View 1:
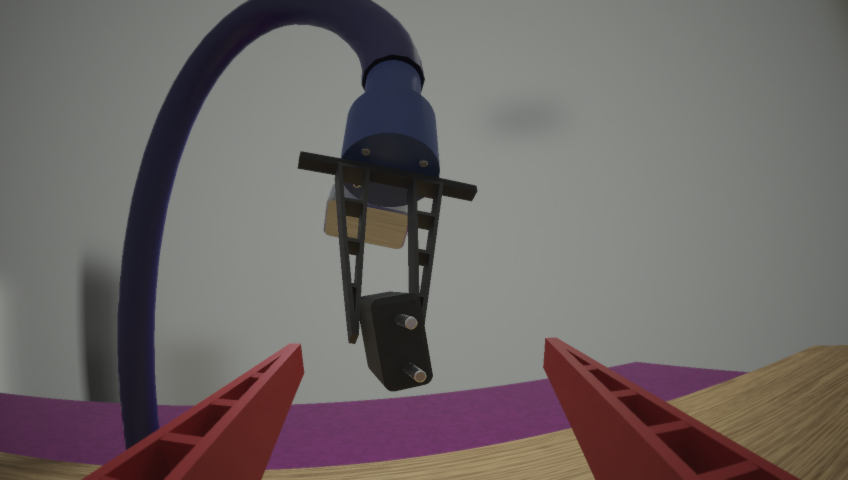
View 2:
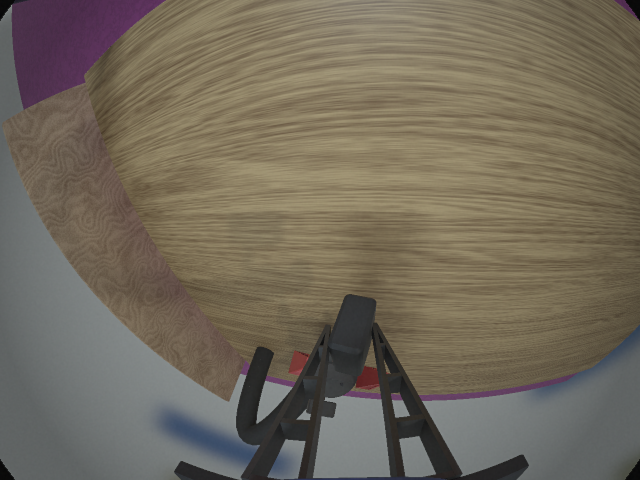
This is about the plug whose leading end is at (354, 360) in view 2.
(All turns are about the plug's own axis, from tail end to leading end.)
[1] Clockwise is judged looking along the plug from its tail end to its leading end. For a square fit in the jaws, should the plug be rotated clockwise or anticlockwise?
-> Anticlockwise

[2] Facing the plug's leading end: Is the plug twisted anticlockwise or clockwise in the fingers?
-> Anticlockwise

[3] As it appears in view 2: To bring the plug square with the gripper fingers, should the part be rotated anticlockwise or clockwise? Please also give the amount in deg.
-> Anticlockwise, 17.5°

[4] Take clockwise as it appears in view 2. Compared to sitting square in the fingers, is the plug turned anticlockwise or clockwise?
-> Clockwise
